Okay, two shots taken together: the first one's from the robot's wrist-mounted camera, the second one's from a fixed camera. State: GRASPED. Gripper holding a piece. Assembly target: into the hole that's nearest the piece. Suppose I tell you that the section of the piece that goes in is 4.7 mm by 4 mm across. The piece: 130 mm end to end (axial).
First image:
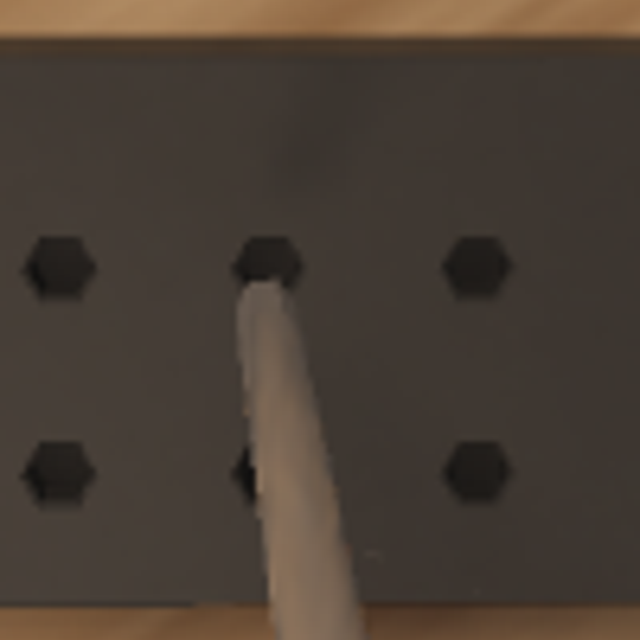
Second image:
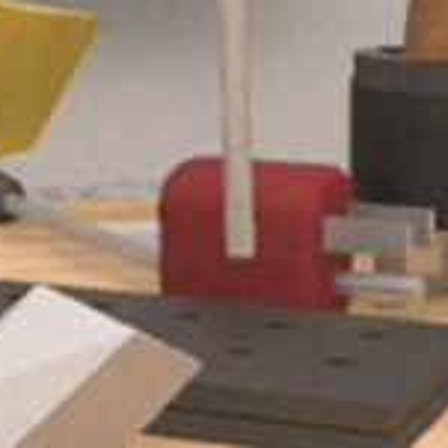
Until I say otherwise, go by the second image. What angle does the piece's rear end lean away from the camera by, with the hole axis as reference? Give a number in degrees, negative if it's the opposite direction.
1

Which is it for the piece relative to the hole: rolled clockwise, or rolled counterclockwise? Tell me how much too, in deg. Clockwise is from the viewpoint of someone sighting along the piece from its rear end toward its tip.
7 degrees counterclockwise

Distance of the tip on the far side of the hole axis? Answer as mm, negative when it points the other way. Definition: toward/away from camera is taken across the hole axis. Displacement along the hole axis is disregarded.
-1

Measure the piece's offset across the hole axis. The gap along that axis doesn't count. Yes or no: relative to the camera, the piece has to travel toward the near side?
No
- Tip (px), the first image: (265, 306)
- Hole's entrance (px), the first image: (269, 270)
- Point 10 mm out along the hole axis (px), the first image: (271, 301)
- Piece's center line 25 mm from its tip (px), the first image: (281, 403)
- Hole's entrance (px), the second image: (240, 349)
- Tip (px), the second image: (240, 255)
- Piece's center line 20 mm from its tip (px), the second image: (236, 135)
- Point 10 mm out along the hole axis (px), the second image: (240, 292)
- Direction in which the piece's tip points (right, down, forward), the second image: [0.04, 0.97, 0.25]
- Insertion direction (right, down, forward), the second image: [0.01, 0.96, 0.26]
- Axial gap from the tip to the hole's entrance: 17 mm
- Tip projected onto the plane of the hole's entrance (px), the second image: (241, 351)
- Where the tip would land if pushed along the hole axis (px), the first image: (261, 255)
